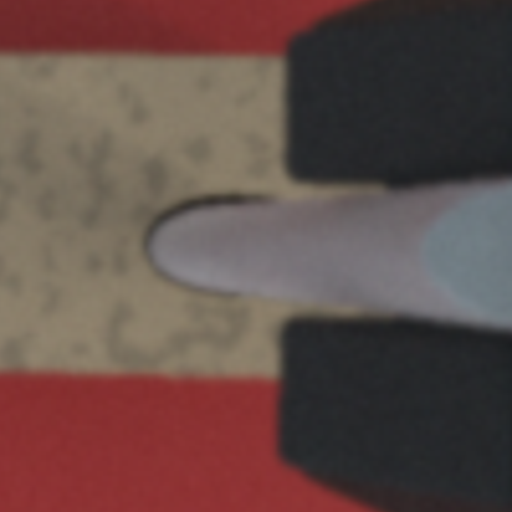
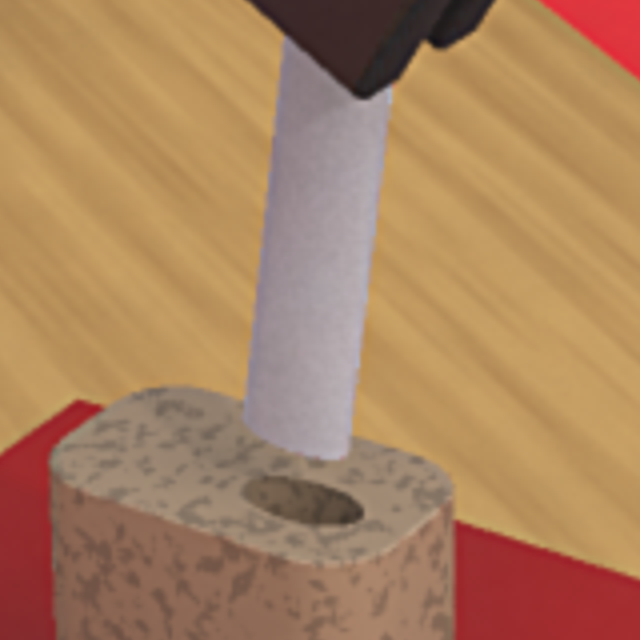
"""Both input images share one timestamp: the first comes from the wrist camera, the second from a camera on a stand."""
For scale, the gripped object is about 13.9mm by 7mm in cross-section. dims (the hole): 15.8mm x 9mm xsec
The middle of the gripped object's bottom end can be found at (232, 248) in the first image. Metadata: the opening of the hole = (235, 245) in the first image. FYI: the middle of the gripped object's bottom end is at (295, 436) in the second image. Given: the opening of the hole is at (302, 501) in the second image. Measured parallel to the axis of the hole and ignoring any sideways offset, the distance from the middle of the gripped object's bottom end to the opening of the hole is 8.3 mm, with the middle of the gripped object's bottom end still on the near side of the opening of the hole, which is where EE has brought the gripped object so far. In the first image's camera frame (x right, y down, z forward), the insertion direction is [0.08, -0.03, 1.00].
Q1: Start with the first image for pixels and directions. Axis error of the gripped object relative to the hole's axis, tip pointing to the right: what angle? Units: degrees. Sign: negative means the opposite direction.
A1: -6.4
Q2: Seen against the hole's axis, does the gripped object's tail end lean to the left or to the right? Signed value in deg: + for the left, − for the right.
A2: -6.4
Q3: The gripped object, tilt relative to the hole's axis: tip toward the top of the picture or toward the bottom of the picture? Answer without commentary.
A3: Down
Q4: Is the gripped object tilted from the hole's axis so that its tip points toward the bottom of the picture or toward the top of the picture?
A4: Down
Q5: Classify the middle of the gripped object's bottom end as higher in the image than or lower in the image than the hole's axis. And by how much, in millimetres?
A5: 0.0 mm
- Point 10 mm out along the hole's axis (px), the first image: (244, 248)
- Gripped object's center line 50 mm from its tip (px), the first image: (389, 251)
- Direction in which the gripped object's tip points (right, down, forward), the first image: [-0.03, -0.01, 1.00]
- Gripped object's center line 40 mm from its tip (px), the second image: (330, 129)
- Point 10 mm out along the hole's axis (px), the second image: (301, 425)
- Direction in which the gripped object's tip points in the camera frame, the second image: [-0.06, 0.84, 0.55]
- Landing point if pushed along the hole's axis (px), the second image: (296, 499)
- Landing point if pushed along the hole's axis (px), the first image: (225, 245)
